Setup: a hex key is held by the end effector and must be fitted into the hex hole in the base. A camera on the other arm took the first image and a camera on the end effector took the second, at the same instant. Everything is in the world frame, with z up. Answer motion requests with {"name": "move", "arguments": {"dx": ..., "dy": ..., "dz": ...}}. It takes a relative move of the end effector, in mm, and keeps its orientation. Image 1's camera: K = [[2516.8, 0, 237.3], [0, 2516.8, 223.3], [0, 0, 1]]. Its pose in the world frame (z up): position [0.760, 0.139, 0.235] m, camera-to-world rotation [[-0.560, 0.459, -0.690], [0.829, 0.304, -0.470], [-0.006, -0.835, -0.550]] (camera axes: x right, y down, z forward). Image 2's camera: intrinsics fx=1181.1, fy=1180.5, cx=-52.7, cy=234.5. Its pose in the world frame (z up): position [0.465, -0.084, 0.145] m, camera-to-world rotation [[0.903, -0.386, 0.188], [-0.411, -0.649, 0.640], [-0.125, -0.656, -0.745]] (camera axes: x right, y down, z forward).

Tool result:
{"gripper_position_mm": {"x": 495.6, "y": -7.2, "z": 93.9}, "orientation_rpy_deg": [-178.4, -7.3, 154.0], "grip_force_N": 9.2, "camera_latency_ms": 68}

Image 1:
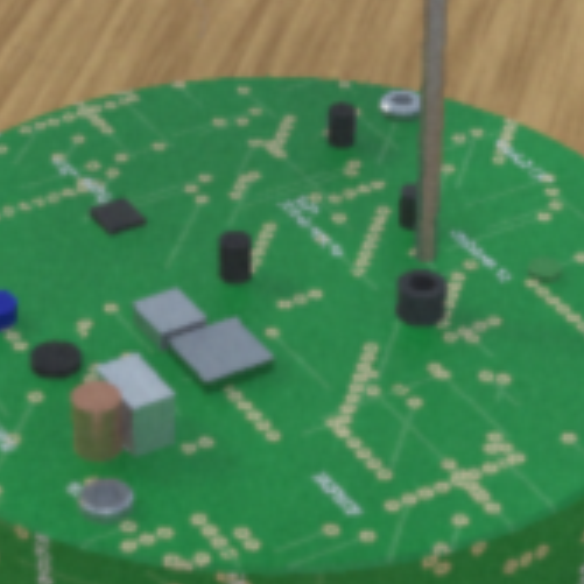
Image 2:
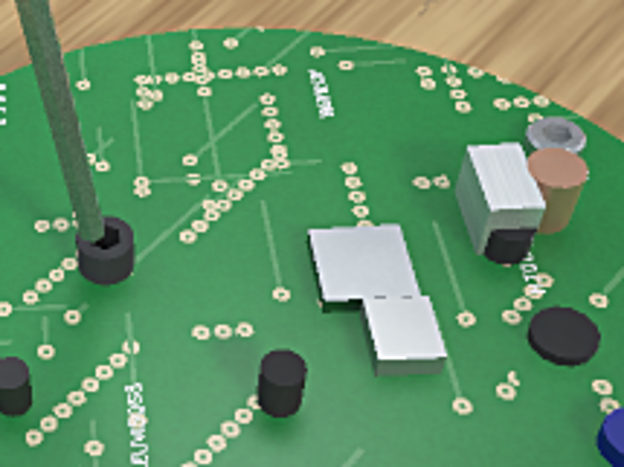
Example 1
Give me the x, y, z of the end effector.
{"x": 495.6, "y": -7.2, "z": 93.9}
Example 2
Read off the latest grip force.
9.2 N
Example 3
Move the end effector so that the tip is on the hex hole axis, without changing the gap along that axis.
{"name": "move", "arguments": {"dx": 1.9, "dy": 0.6, "dz": 0.0}}
